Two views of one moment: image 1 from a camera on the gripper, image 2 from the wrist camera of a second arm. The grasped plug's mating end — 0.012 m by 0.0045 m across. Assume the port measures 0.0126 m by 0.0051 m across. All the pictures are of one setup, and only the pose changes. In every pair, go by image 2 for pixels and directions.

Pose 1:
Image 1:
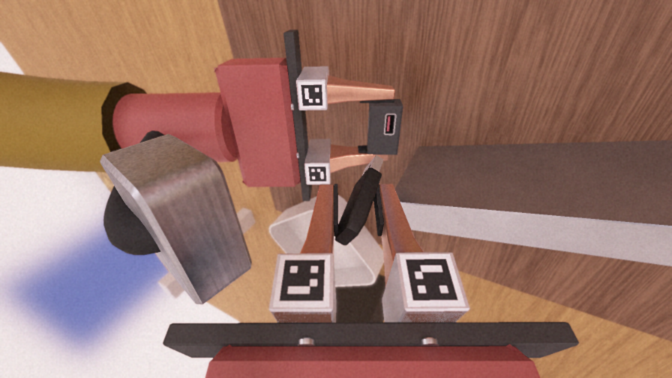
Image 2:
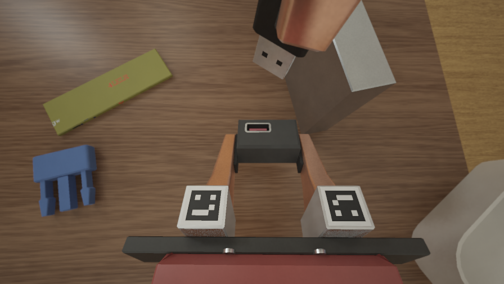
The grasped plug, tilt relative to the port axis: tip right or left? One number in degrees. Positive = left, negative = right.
12
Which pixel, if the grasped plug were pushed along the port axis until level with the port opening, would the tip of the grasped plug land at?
(265, 144)
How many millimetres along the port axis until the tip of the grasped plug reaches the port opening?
45.7 mm

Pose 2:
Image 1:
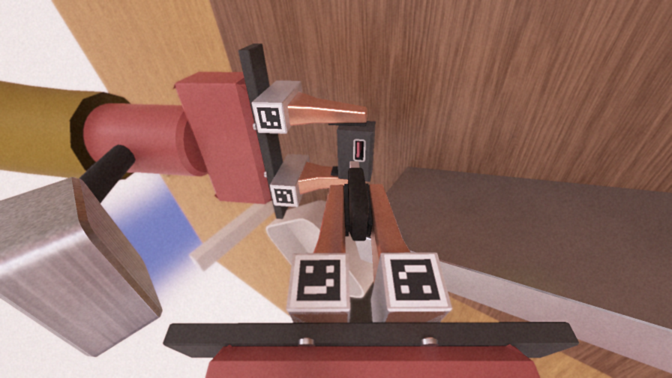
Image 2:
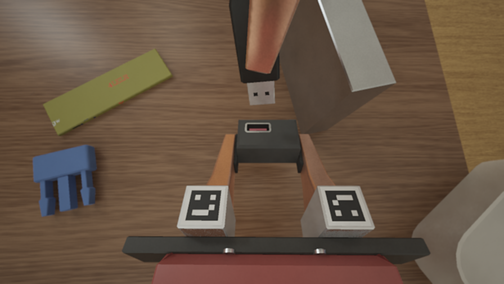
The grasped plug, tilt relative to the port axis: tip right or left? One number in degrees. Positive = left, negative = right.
-6
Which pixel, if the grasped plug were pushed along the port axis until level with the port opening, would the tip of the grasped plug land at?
(261, 127)
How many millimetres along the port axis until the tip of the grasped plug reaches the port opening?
19.0 mm

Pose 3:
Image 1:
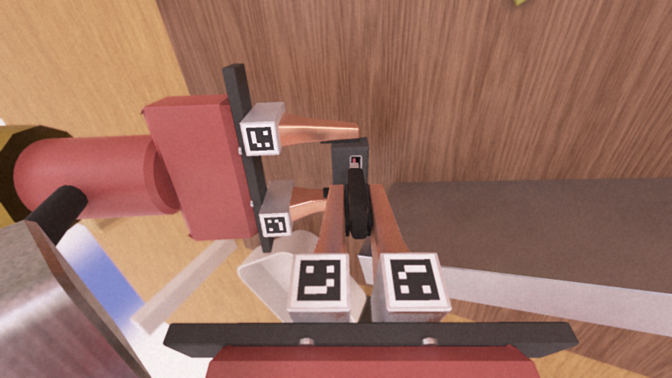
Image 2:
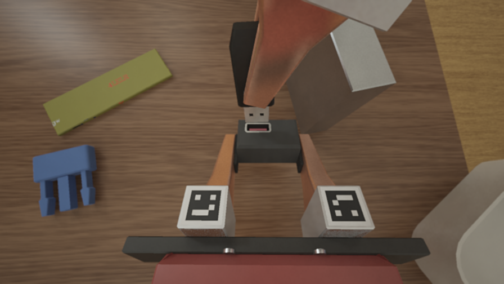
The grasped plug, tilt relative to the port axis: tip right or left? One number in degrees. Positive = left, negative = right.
-2
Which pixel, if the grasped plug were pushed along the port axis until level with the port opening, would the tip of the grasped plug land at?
(256, 129)
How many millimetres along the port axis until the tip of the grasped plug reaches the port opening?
8.3 mm
